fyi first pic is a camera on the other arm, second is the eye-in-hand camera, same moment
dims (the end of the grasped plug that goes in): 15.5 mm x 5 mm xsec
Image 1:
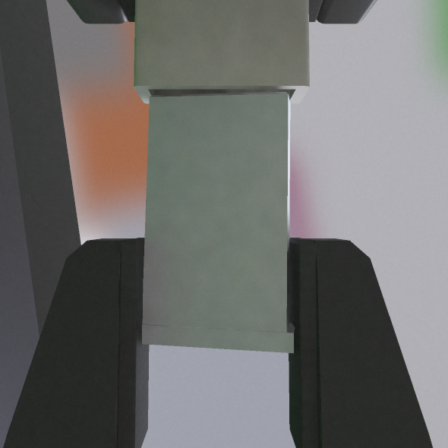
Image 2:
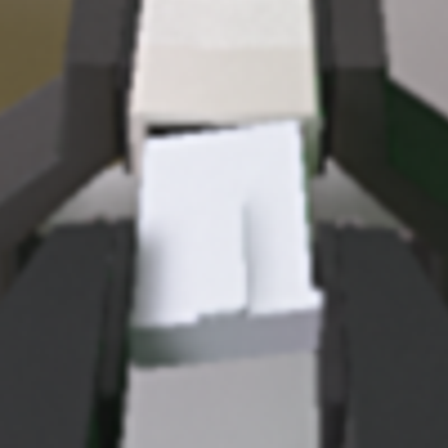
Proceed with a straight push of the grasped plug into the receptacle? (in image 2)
No. Roll the grasped plug 9.9° clockwise, as seen from its rear end. Then push it straight in.

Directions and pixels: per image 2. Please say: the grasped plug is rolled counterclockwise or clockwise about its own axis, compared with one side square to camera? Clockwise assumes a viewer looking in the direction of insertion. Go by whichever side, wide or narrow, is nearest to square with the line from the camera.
counterclockwise

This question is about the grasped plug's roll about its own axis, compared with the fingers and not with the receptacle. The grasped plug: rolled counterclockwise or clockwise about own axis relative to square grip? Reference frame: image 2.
counterclockwise
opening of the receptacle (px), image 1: [221, 95]
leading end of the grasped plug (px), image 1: [221, 98]
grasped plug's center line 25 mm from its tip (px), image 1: [216, 321]
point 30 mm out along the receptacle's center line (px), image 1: [221, 365]
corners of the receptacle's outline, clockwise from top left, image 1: [147, 89], [295, 89], [289, 101], [154, 101]
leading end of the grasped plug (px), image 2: [225, 147]
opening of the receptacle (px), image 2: [224, 146]
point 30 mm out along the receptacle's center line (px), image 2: [218, 359]
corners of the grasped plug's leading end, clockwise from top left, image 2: [145, 138], [297, 118], [304, 156], [154, 175]
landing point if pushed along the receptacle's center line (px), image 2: [225, 146]
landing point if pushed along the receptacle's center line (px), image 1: [221, 95]

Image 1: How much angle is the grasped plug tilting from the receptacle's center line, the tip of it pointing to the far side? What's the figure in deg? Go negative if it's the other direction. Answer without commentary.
0.0
